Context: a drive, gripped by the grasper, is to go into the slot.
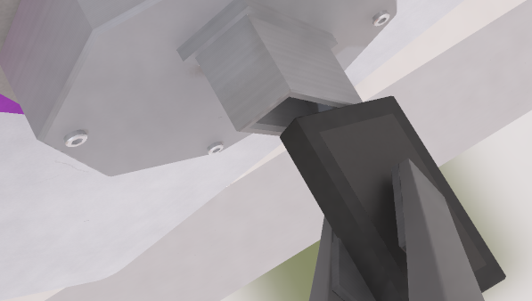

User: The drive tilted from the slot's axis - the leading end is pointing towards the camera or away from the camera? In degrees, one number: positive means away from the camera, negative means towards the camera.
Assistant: 0.0

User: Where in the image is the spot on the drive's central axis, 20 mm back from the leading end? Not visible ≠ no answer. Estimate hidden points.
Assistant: x=380, y=184

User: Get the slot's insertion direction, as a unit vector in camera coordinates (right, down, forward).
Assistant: [-0.50, -0.84, 0.21]

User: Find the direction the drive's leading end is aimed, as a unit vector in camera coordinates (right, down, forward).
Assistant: [-0.50, -0.84, 0.21]

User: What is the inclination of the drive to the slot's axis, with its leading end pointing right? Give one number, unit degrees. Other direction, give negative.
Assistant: 0.0

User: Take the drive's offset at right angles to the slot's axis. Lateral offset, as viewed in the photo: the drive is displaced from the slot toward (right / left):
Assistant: Right

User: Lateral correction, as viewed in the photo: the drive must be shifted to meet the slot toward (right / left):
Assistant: Left

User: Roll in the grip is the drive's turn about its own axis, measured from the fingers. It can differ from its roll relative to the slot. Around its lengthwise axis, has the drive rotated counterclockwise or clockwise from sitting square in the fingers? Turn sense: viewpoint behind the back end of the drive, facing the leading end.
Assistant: counterclockwise

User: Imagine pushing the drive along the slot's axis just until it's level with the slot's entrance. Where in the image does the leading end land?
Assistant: x=335, y=108

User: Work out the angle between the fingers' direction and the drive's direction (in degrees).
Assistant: 50.7°

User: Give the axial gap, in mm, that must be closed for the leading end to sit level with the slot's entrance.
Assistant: 2 mm

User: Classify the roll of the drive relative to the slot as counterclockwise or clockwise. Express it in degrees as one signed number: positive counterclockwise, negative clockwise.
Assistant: 24.9

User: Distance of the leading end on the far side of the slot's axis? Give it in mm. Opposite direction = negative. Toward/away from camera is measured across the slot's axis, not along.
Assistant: 3

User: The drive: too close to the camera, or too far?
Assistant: Too far

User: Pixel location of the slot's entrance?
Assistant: x=308, y=119
